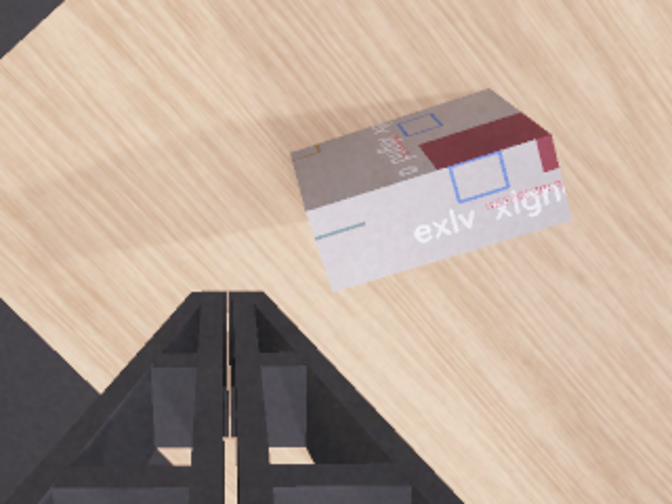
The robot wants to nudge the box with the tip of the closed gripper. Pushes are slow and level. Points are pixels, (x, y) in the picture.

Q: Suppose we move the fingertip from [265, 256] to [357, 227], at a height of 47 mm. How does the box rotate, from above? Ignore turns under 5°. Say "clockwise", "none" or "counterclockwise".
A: none
